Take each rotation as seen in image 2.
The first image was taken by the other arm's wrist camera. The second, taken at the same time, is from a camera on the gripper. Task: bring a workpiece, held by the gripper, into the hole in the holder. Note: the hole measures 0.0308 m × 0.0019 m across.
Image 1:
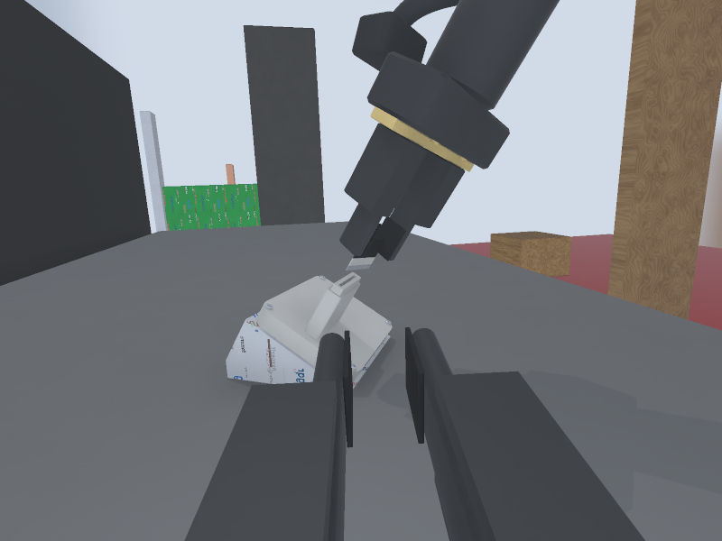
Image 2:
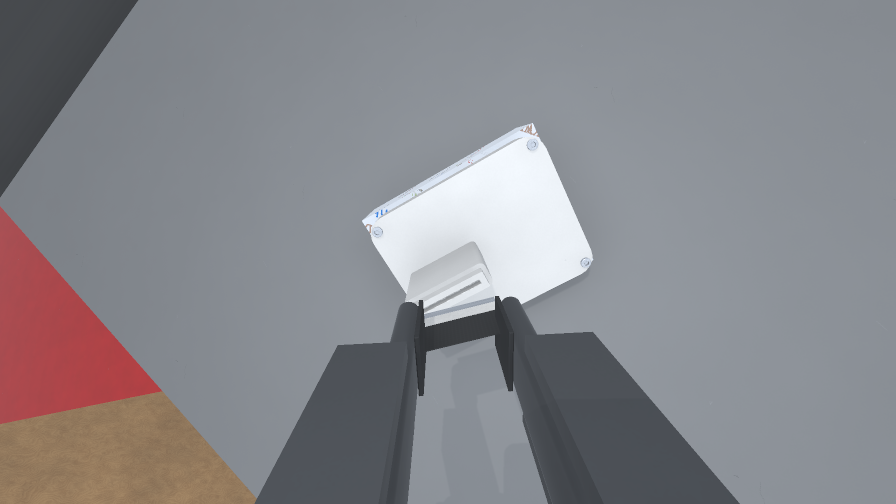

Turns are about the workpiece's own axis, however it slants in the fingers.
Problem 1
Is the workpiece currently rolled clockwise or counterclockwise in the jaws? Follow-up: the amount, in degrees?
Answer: Counterclockwise, 12°
